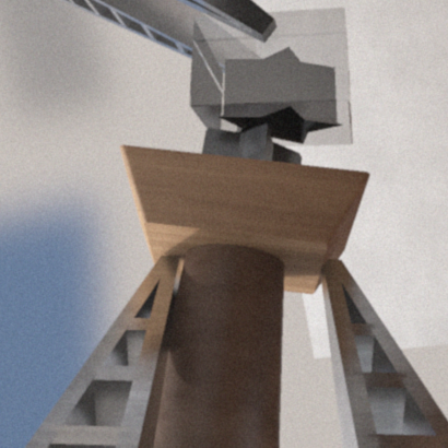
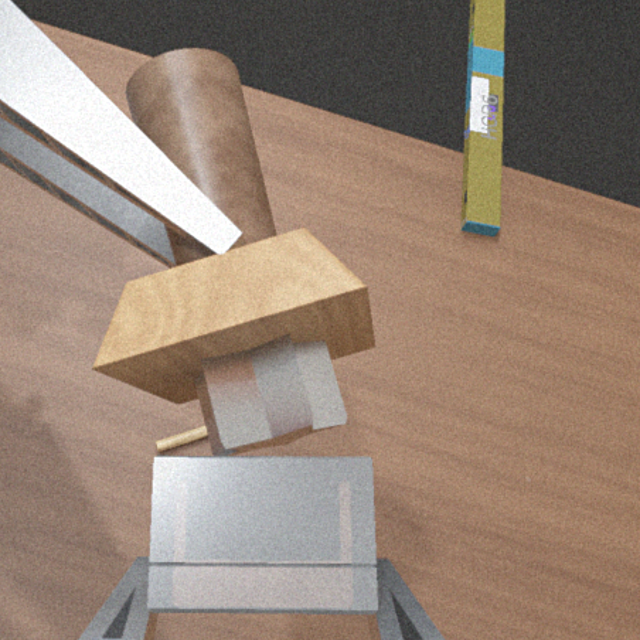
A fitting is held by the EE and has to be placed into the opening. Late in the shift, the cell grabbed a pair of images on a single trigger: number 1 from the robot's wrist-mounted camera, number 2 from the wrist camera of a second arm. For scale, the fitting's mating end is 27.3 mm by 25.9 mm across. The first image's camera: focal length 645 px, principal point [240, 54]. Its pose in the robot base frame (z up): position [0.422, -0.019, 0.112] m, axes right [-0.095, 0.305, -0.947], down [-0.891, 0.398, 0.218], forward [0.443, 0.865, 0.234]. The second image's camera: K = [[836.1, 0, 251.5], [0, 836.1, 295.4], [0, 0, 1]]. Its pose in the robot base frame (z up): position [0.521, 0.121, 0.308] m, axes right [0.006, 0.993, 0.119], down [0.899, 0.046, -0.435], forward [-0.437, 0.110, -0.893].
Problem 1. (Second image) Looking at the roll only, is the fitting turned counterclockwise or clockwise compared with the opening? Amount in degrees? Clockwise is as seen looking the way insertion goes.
clockwise, 10°
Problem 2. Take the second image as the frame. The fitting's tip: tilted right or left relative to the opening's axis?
right
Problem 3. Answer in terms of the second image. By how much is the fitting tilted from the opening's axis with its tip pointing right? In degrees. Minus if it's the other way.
15
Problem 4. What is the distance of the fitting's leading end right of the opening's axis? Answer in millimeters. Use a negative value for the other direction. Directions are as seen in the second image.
3
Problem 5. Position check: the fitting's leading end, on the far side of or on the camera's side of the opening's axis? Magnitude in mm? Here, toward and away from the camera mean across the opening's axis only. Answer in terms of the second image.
camera's side, 8 mm
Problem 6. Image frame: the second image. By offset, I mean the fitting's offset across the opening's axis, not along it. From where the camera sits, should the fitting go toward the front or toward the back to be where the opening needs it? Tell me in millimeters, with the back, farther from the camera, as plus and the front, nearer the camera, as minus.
+8 mm
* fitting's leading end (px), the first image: [249, 147]
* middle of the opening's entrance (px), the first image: [277, 127]
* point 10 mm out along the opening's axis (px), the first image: [277, 163]
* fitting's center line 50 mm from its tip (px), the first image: [224, 339]
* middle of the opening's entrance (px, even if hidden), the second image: [263, 470]
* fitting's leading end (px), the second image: [277, 440]
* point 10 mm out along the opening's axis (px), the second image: [263, 419]
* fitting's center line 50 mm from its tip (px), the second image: [213, 201]
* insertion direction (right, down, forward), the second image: [-0.01, 0.95, -0.32]
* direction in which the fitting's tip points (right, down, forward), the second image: [0.25, 0.93, -0.26]
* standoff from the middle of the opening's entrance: 5 mm
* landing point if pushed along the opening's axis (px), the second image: [277, 464]
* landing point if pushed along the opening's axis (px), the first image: [250, 131]
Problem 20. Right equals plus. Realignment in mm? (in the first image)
7 mm
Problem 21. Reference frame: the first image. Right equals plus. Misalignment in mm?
-7 mm
